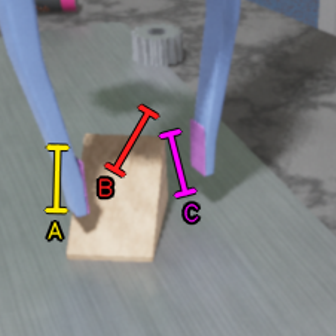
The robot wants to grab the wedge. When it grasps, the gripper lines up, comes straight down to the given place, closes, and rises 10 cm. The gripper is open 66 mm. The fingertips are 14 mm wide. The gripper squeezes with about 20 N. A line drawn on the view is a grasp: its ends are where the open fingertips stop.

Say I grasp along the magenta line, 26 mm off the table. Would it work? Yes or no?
No
